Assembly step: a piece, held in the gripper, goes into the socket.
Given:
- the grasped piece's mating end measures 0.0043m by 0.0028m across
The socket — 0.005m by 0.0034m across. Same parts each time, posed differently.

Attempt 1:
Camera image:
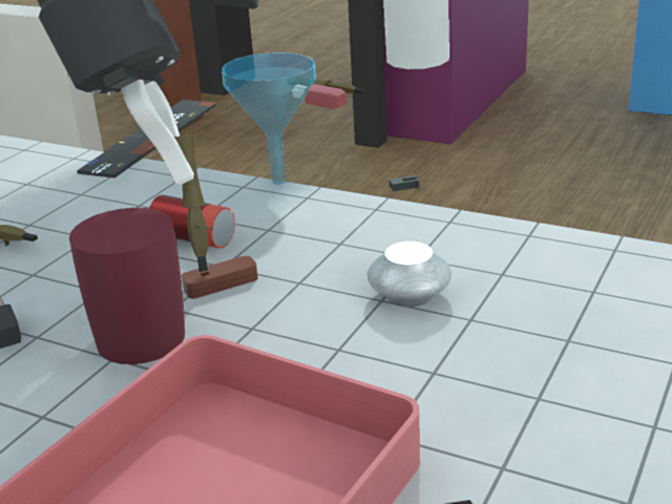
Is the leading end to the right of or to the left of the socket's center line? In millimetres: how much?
0.5 mm left
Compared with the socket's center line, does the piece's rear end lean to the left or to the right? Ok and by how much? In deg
0°
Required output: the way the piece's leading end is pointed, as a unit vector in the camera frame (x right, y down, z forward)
[0.12, 0.98, 0.15]

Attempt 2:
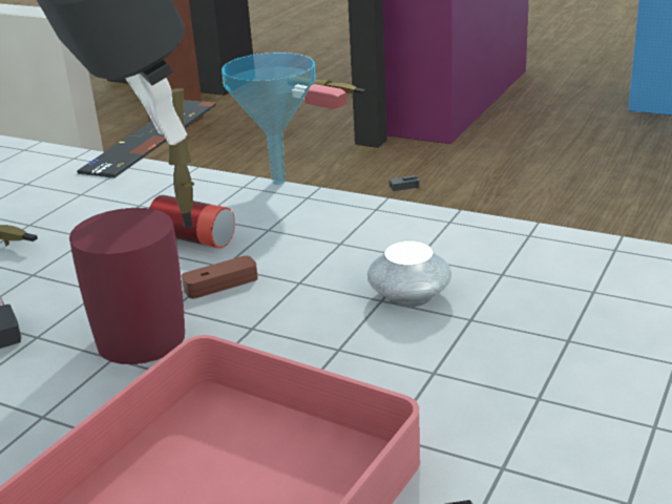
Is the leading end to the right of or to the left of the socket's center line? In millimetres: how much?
5.7 mm left
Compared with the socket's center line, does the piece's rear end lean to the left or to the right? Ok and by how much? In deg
1° right
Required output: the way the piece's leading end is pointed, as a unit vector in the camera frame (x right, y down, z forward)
[0.06, 0.94, 0.34]

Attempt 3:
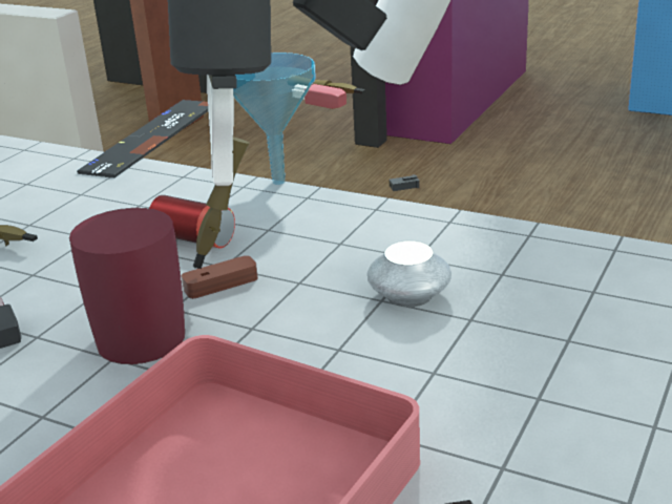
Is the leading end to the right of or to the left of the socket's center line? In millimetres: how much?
3.9 mm left
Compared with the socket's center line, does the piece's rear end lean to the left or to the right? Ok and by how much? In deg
25° right
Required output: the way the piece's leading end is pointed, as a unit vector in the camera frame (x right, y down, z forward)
[-0.33, 0.91, 0.24]

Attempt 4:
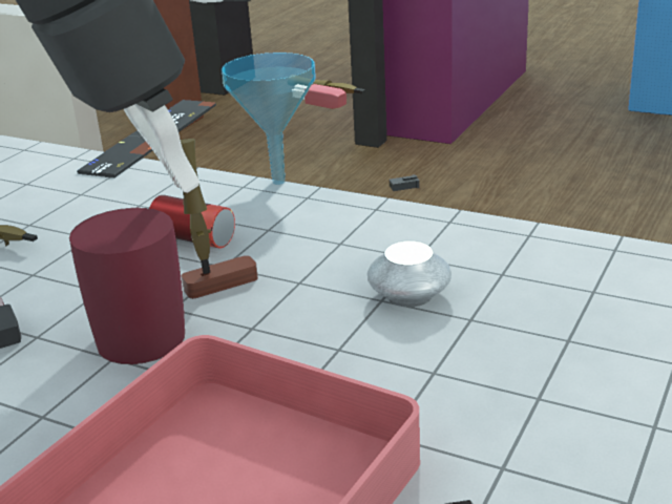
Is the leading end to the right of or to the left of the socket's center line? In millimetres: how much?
1.1 mm right
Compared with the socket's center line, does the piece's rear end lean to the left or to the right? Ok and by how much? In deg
2° left
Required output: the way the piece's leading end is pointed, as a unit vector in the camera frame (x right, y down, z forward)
[0.12, 0.93, 0.35]

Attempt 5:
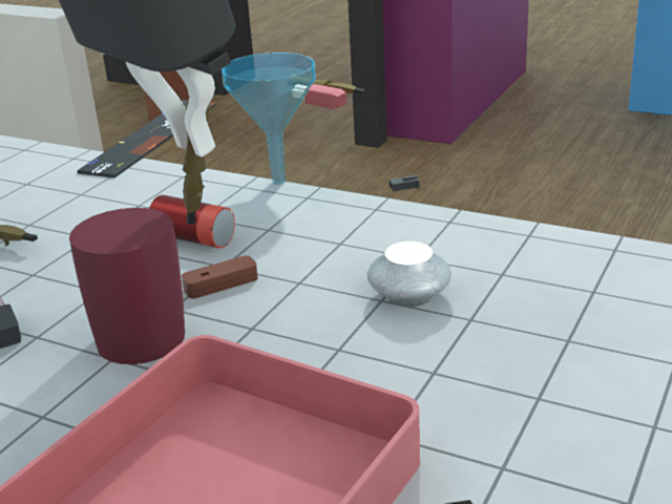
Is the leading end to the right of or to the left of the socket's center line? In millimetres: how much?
3.8 mm left
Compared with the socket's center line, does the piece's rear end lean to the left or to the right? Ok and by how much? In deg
9° right
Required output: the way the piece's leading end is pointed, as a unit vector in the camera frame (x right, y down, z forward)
[-0.15, 0.75, 0.64]

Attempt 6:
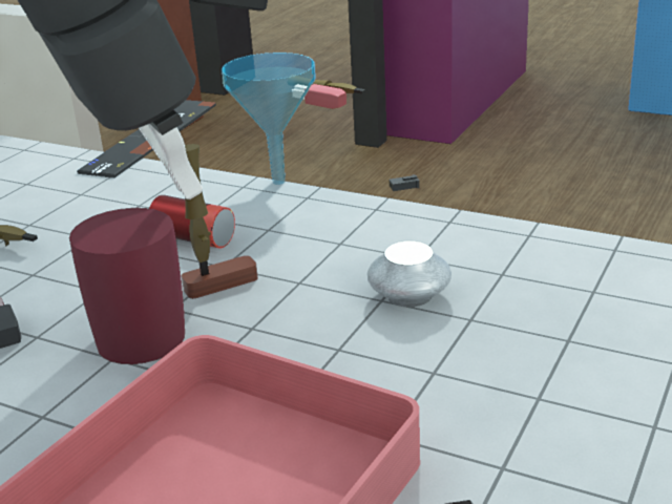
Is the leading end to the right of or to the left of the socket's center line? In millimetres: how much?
0.0 mm
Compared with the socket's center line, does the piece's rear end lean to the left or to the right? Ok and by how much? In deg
0°
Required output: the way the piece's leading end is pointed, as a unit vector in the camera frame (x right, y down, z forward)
[0.05, 0.88, 0.47]

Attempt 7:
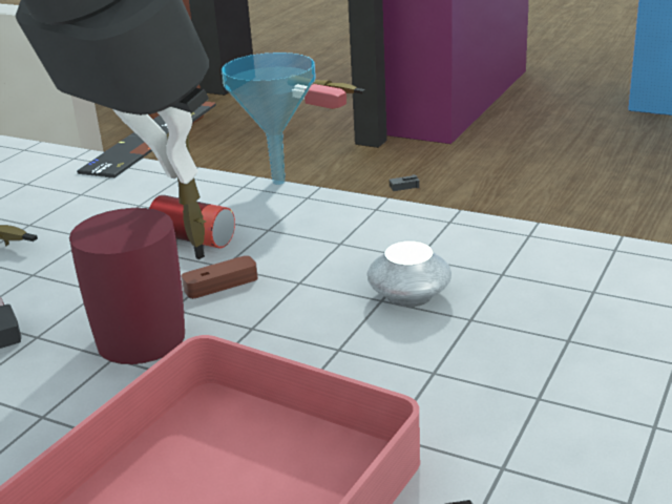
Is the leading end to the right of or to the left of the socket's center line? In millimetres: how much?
1.3 mm left
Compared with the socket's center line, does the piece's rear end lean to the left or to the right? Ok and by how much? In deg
2° left
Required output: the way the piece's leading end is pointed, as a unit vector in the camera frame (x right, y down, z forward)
[0.08, 0.86, 0.50]

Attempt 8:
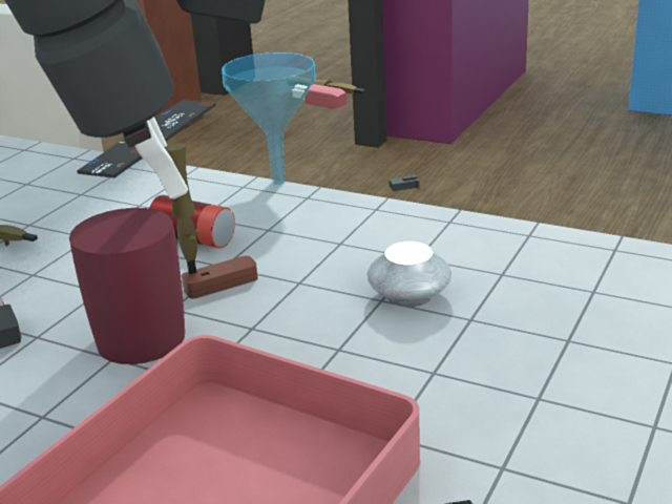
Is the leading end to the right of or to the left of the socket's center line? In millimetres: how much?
6.8 mm left
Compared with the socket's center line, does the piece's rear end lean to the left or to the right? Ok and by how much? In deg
0°
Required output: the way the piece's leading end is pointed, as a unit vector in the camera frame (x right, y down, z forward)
[0.05, 0.88, 0.47]
